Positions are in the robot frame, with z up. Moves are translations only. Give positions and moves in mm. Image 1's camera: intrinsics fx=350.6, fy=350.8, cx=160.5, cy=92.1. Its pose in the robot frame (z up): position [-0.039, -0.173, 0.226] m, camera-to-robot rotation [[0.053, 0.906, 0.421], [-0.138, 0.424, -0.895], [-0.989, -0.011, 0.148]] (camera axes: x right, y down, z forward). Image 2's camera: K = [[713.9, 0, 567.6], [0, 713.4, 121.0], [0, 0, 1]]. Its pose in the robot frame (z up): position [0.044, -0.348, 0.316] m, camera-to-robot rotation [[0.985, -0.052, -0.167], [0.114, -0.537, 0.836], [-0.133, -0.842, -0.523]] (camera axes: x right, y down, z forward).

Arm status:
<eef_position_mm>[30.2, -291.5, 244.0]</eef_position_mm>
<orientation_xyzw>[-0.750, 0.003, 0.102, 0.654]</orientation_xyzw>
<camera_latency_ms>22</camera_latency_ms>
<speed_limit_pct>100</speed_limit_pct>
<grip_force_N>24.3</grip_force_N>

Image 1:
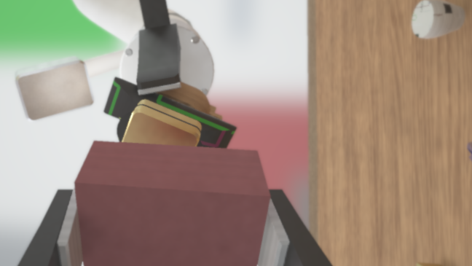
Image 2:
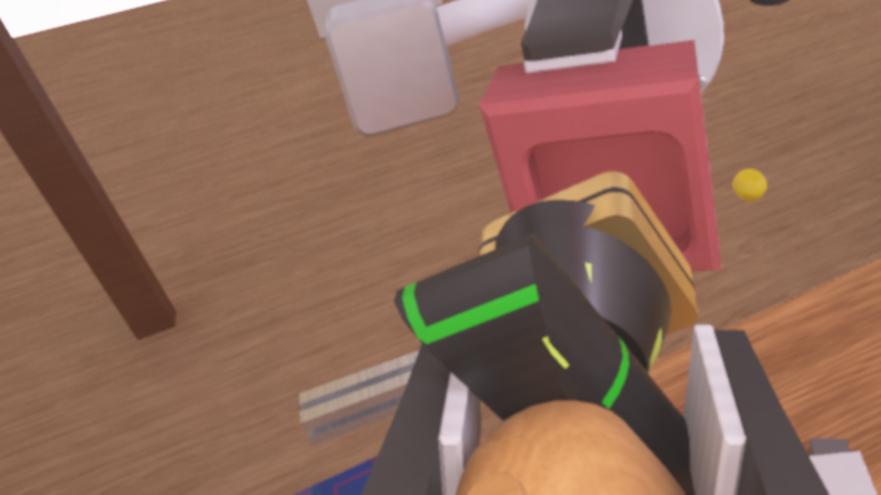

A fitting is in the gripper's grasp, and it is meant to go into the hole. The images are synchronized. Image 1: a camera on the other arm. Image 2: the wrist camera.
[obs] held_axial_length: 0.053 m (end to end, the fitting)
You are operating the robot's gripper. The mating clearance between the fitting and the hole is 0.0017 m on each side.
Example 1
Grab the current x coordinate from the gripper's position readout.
30.2

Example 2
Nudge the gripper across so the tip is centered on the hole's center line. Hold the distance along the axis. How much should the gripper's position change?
[0.8, -0.5, -9.0]

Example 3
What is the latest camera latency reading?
22 ms
